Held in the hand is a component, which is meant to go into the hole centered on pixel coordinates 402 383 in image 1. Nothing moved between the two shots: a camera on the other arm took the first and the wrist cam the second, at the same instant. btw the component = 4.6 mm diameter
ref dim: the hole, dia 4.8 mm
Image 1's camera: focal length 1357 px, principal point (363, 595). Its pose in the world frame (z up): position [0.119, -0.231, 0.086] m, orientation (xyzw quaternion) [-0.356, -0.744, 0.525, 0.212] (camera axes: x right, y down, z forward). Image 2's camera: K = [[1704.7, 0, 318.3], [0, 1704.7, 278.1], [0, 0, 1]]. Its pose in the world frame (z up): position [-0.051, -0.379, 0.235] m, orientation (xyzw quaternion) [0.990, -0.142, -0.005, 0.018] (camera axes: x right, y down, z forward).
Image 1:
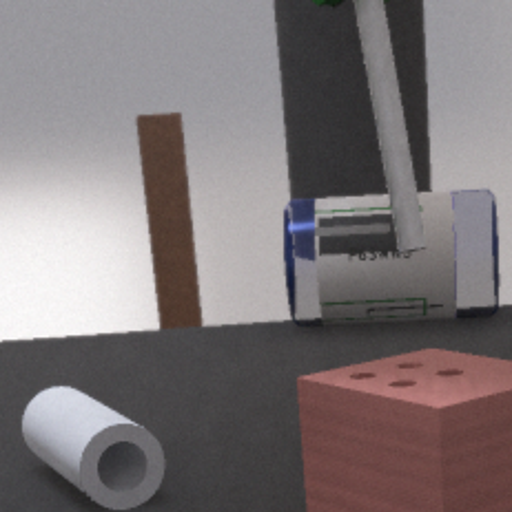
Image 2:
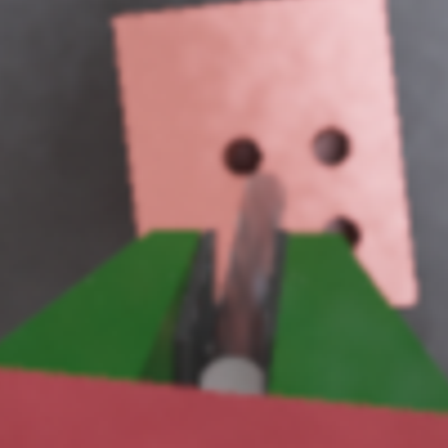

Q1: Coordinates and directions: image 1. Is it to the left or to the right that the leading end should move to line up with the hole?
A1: Left

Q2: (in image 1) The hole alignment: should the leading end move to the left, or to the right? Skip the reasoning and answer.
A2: Left
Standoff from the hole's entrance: 20 mm
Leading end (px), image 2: (265, 193)

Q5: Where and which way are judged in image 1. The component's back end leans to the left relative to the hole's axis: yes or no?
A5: Yes

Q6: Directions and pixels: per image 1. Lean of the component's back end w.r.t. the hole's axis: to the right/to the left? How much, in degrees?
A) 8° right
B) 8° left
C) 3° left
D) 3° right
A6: B
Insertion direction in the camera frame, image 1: [0.06, 0.93, 0.36]
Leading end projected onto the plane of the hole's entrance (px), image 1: (418, 372)
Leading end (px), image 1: (412, 250)
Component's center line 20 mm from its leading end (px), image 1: (390, 125)
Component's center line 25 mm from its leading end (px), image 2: (254, 258)
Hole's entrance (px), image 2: (331, 146)

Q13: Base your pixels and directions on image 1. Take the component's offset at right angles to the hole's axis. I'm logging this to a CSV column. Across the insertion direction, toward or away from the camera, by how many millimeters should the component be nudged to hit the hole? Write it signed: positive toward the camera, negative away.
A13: 8

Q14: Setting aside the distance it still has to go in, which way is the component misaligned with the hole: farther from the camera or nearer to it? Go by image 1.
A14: Farther
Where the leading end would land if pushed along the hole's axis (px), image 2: (271, 195)
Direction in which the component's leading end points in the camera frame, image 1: [0.18, 0.97, 0.15]
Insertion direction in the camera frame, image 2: [0.00, -0.04, 1.00]

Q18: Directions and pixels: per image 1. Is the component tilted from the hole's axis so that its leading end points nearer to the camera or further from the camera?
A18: Nearer

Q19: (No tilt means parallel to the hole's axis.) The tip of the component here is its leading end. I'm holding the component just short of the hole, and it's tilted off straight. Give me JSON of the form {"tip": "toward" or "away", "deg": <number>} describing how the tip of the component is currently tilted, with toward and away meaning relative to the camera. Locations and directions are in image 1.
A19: {"tip": "toward", "deg": 12}
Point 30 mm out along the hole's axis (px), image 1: (393, 193)
